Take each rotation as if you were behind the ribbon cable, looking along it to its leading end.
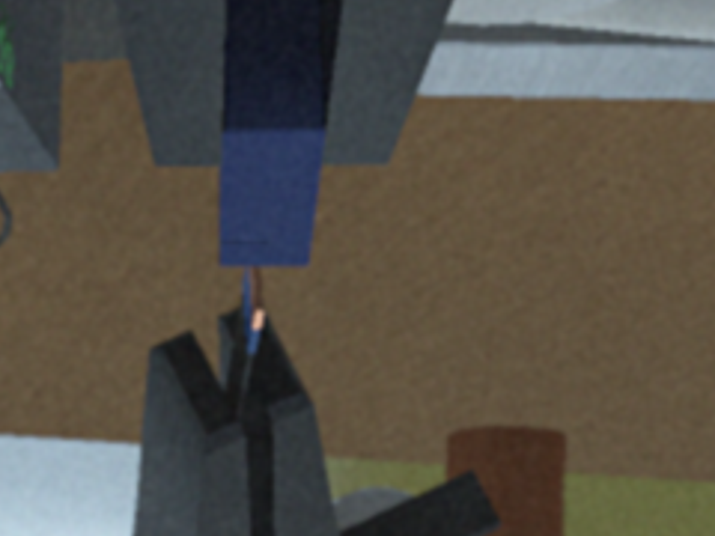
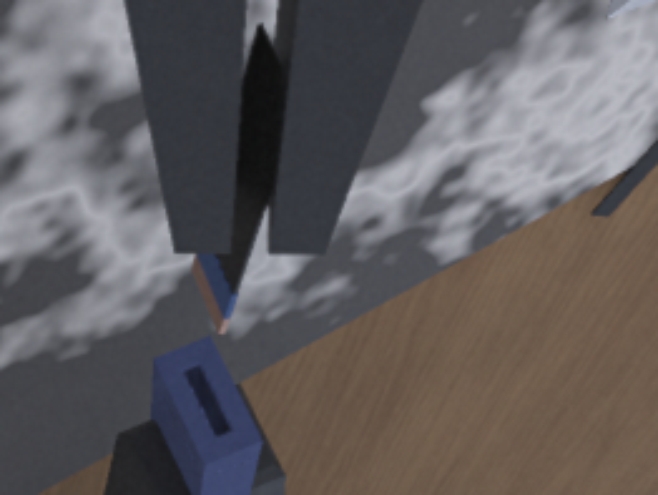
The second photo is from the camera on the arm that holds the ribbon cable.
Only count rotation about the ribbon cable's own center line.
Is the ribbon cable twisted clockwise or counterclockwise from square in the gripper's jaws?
Counterclockwise
